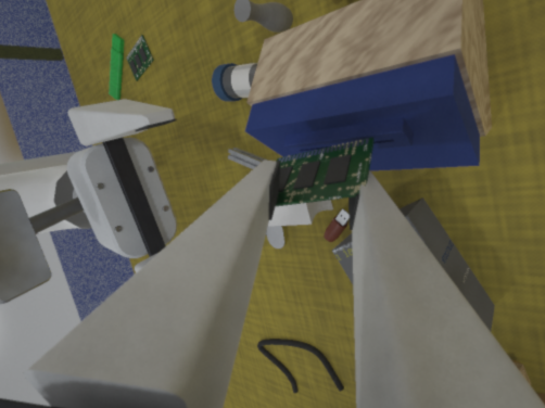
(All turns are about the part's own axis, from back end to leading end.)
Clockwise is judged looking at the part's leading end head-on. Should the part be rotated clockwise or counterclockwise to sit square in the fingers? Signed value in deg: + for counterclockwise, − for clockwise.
30
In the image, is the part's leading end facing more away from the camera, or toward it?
Away
